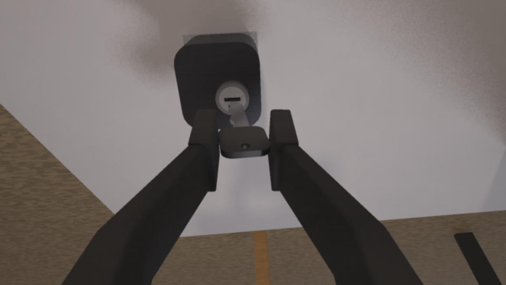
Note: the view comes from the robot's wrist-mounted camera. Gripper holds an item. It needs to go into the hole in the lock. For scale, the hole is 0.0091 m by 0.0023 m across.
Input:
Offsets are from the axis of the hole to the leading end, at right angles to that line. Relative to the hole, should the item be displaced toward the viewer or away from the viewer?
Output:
Toward the viewer

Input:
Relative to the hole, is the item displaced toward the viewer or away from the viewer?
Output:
Away from the viewer

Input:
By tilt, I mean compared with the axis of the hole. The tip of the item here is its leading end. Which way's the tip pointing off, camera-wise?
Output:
Toward the camera.

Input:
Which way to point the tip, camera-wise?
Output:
Away from the camera.

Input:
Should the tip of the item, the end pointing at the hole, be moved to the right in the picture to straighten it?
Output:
Yes
